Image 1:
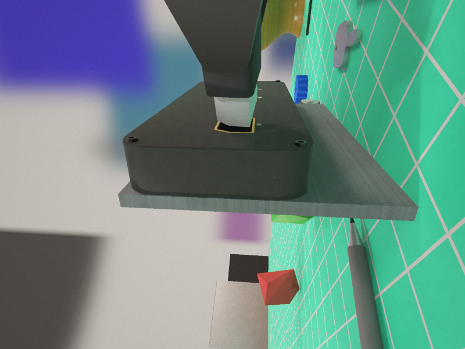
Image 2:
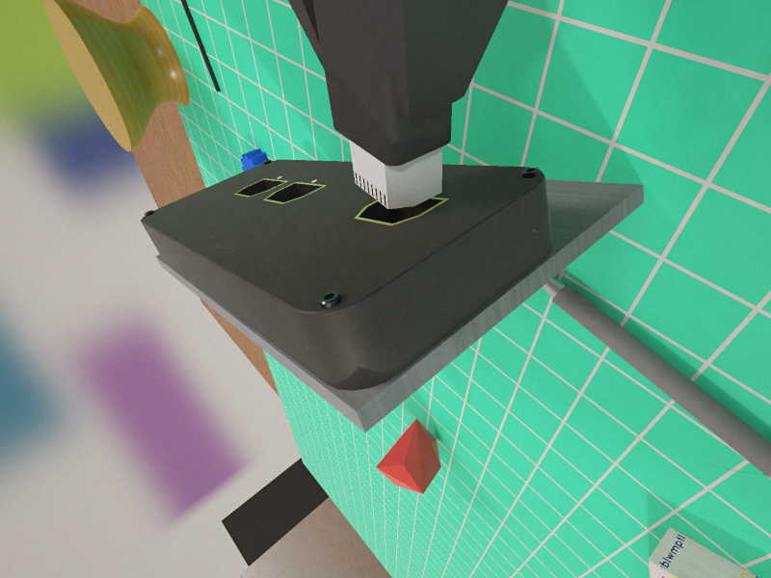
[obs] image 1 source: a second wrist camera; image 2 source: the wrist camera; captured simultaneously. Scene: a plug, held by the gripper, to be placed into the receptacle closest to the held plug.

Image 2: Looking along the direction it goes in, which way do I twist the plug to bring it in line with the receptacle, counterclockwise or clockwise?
Twist it 7° counterclockwise.

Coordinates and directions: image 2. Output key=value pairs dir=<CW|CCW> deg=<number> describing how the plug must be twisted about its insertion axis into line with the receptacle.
dir=CCW deg=7

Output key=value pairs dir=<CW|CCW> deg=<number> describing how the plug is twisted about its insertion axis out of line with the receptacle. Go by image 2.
dir=CW deg=7

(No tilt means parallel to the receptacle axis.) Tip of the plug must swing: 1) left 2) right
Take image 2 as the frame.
2

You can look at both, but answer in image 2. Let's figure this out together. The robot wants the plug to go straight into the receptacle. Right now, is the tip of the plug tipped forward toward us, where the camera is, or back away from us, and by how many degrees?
Back away from us, 18 degrees.

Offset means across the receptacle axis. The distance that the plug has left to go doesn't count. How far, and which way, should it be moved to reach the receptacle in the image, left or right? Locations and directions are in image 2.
1.1 mm left
